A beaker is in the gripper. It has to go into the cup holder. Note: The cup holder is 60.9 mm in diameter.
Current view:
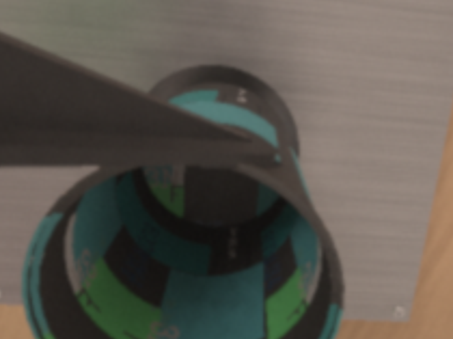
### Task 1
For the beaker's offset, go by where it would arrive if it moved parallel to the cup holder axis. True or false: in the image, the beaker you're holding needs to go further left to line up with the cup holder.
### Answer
True
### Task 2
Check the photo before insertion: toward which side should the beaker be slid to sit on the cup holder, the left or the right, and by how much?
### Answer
The left, 1 mm
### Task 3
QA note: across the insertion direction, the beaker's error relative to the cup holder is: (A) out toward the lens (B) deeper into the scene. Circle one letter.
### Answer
B
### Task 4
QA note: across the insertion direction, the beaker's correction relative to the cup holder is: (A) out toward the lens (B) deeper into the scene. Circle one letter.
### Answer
A
